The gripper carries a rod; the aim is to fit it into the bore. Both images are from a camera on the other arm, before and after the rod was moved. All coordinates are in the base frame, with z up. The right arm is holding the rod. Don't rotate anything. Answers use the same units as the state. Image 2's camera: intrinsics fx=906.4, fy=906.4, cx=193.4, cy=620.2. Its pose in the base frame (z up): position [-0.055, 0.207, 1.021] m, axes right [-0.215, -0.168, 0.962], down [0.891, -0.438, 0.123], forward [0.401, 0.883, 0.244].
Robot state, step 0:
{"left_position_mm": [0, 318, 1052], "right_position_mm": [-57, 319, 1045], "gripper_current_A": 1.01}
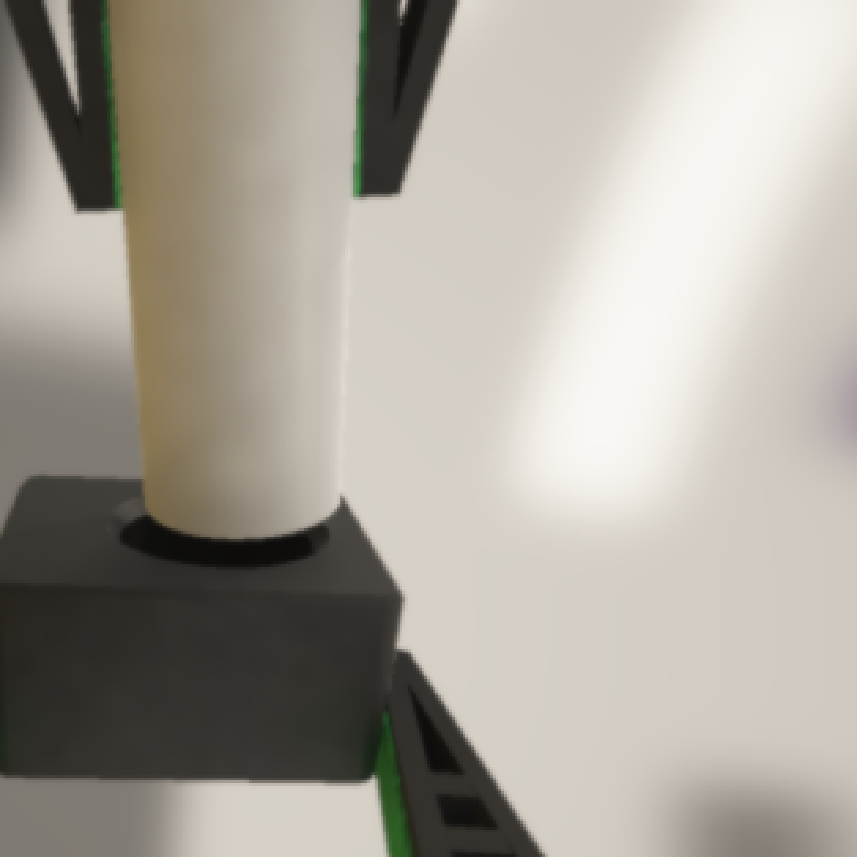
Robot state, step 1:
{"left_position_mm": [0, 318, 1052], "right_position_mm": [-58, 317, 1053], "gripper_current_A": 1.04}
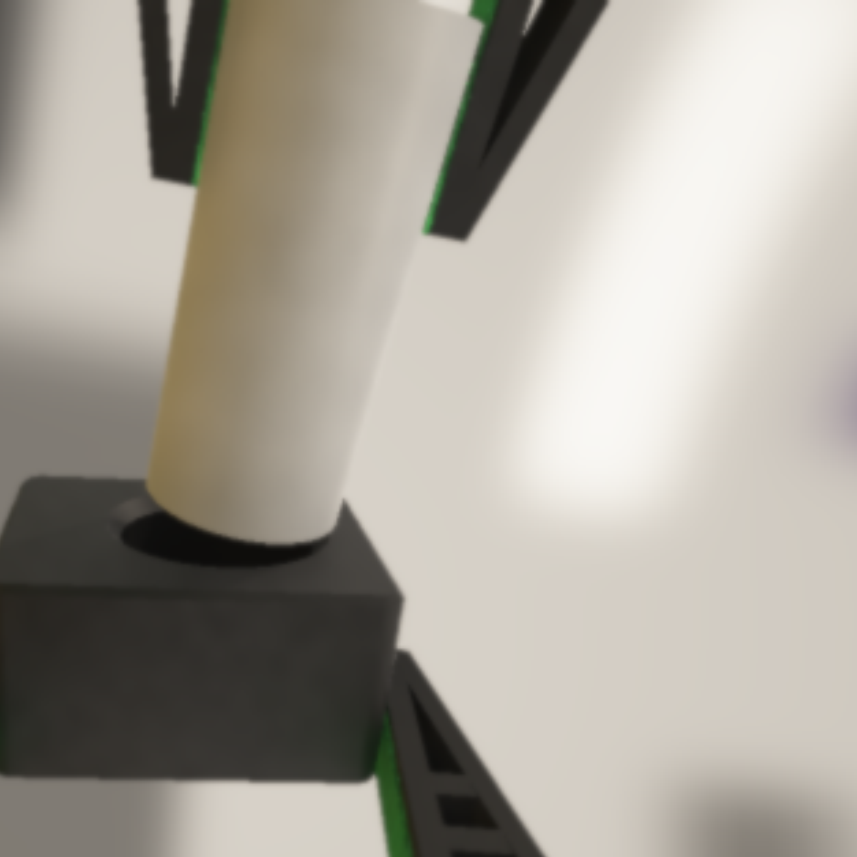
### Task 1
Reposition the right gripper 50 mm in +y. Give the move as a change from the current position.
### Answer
[0, 50, 0]

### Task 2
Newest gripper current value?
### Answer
1.04 A
